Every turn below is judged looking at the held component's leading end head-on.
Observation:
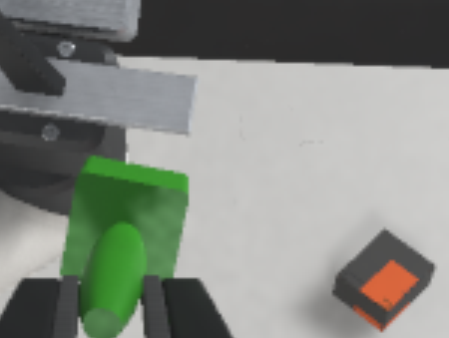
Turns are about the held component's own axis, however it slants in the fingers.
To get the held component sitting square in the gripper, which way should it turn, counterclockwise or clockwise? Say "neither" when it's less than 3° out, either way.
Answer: Clockwise
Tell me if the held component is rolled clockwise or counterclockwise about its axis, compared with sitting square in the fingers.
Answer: Counterclockwise
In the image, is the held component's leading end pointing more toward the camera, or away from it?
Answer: Away
